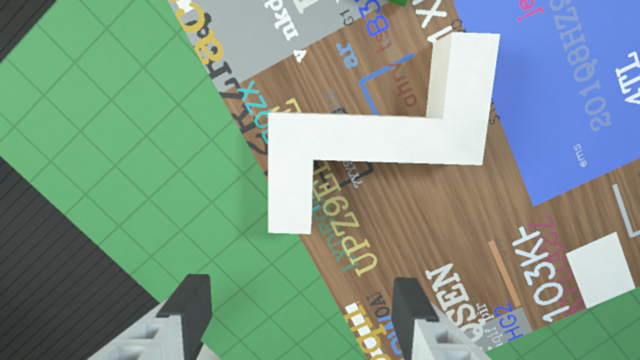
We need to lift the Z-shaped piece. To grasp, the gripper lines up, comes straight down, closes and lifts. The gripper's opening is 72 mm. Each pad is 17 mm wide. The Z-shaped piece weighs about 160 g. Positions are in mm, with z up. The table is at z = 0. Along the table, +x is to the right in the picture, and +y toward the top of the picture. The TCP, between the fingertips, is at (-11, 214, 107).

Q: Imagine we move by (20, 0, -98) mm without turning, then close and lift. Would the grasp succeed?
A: No.

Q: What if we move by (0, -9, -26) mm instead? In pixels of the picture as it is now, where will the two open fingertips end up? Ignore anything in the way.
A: (230, 283) and (379, 286)

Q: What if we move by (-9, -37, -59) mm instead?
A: (232, 298) and (354, 300)

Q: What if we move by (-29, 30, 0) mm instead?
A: (128, 224) and (318, 227)

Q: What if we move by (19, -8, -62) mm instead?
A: (278, 250) and (402, 252)

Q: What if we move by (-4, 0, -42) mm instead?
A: (228, 251) and (366, 253)

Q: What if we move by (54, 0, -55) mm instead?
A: (338, 242) and (468, 244)
